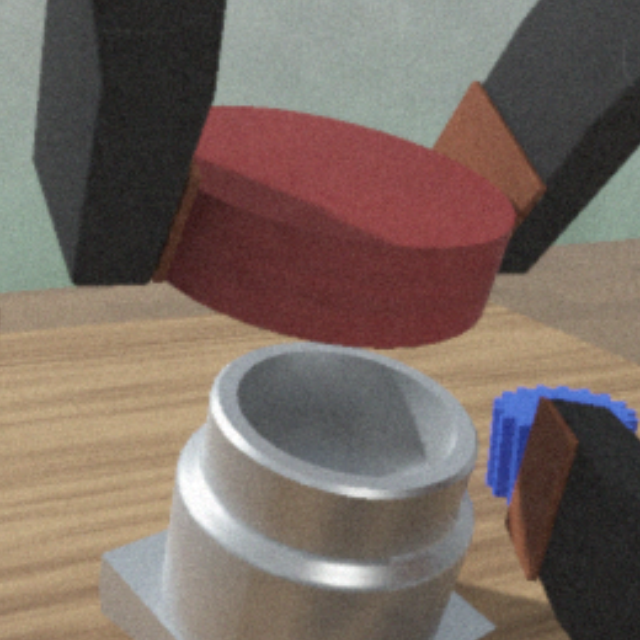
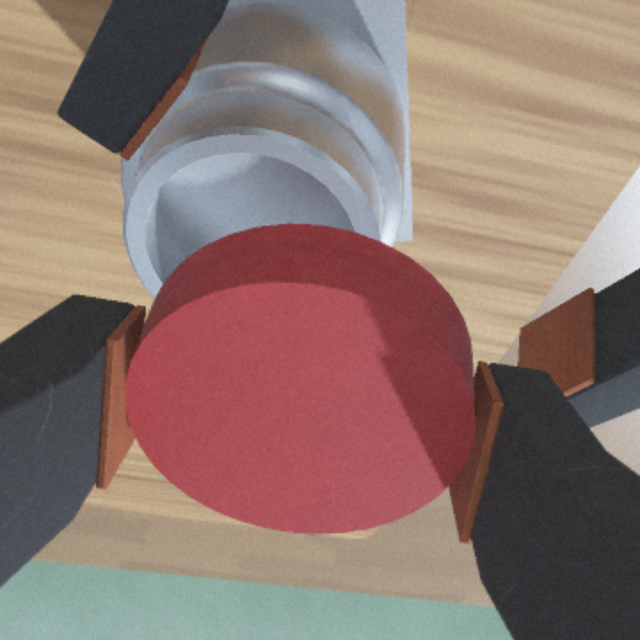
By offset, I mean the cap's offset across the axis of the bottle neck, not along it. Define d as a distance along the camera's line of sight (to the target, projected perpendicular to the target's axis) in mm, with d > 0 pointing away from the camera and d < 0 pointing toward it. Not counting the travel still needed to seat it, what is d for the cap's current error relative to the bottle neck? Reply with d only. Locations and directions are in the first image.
-7

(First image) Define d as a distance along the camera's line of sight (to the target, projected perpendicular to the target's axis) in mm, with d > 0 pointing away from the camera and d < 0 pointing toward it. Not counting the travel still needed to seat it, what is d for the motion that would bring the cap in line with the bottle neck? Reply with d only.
7

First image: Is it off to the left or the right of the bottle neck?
left

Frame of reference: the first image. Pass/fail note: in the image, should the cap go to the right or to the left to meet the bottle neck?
To the right
